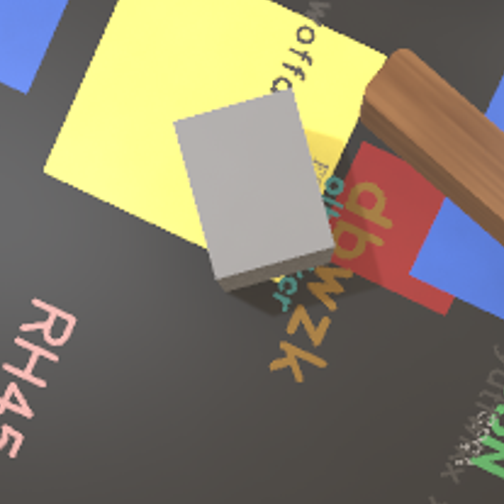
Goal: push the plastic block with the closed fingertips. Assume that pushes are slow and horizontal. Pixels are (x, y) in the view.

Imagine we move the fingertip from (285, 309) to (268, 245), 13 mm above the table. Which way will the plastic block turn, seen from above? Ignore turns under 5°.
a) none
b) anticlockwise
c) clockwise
a
